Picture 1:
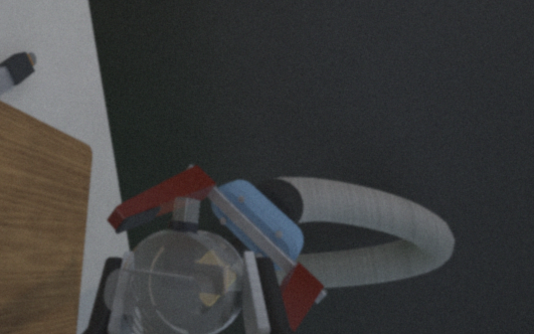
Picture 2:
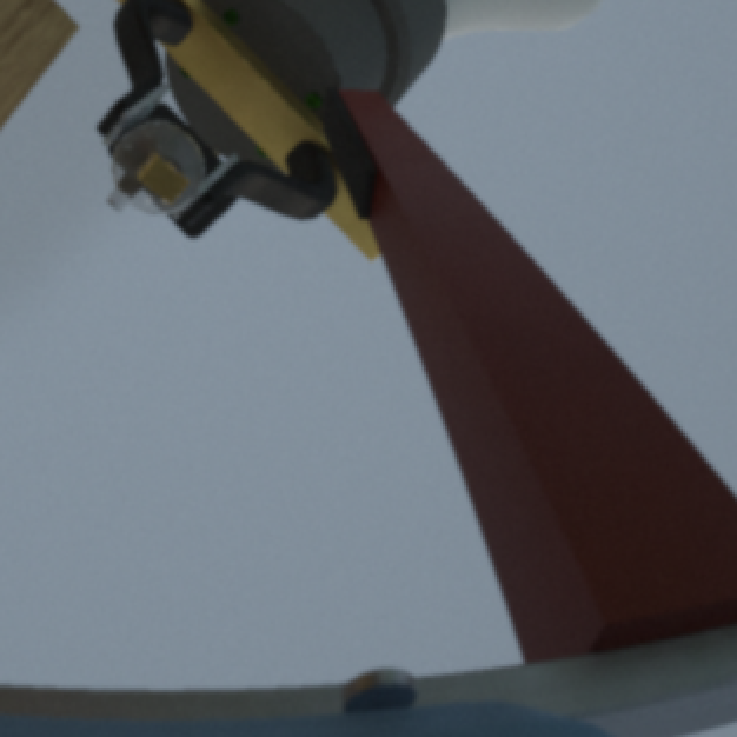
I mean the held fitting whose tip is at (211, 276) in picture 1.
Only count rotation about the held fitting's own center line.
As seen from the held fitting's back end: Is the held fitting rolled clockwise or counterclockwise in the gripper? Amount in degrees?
6.5° clockwise
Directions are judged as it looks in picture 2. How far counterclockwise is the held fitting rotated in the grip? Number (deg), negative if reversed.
6.5
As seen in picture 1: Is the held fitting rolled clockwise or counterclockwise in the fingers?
Clockwise
